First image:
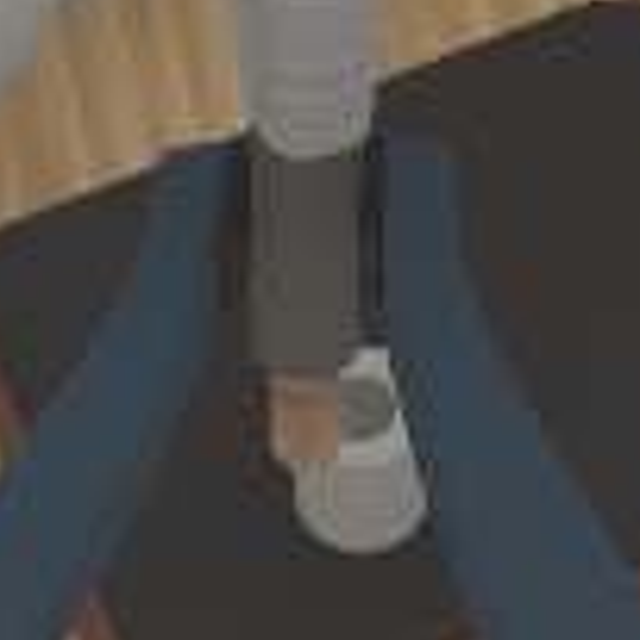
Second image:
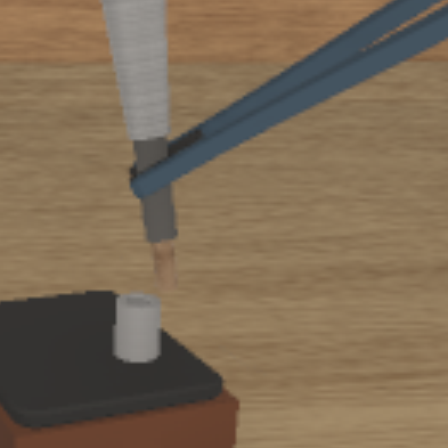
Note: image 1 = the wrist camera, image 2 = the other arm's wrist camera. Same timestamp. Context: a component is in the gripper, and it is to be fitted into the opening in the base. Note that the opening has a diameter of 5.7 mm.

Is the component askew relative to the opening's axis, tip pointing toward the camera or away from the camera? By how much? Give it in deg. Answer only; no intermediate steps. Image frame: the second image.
toward, 2°
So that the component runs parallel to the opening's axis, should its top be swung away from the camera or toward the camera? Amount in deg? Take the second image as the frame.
toward, 2°
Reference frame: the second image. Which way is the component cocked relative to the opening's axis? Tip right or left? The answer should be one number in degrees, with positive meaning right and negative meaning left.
10
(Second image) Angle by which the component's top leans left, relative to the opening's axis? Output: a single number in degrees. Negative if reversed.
10
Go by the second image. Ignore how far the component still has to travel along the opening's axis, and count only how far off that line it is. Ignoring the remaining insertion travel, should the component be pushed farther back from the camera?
Yes.
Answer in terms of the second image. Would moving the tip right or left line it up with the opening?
left
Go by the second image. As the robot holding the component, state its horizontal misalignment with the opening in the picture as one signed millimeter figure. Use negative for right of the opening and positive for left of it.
-6.5 mm
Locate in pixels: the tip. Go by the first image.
(306, 453)
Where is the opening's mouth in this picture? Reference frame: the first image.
(358, 405)
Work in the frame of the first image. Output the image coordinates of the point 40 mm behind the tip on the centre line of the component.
(305, 54)
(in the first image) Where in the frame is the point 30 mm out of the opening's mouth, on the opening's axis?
(347, 180)
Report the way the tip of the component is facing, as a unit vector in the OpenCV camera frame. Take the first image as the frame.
[-0.02, 0.77, 0.64]
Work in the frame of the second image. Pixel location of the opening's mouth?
(138, 300)
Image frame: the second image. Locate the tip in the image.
(167, 289)
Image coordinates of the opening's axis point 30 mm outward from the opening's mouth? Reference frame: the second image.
(145, 173)
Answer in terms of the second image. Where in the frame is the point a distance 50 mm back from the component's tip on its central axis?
(141, 64)
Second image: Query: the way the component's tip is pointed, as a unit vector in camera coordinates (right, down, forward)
[0.15, 0.92, 0.37]
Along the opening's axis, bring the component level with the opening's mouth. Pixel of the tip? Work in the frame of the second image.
(166, 307)
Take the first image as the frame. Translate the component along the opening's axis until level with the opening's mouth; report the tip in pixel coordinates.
(308, 481)
